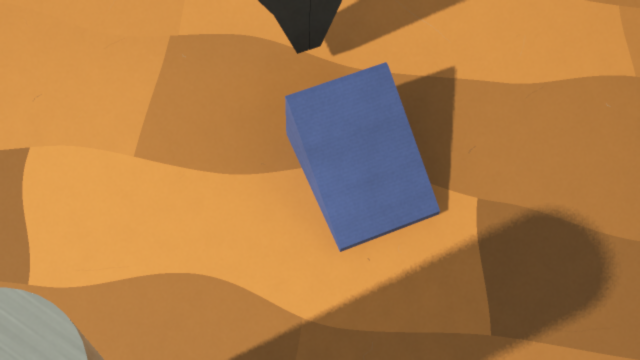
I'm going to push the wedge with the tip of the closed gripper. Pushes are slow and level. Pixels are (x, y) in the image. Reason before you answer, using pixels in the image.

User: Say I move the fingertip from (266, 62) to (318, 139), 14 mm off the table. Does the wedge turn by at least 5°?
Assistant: Center of mass: (354, 146)
Looking along the push, its line passes 11 mm right of the center of mass.
Pushing on the right turns it counterclockwise.
Answer: Yes.
